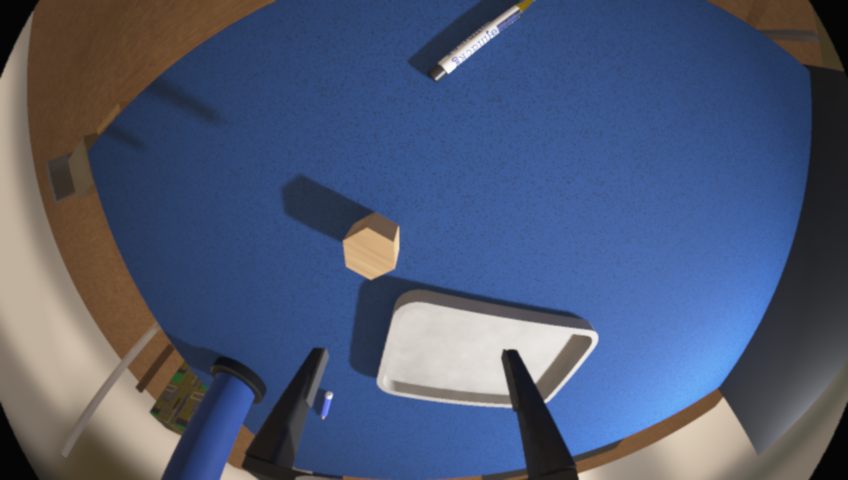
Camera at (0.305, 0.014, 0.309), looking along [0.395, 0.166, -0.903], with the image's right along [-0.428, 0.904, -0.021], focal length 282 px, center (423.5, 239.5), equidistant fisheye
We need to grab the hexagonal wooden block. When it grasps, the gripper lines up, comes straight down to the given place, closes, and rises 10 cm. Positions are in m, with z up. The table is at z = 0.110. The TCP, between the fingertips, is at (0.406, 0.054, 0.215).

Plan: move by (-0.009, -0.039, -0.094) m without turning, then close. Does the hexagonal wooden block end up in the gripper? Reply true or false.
true
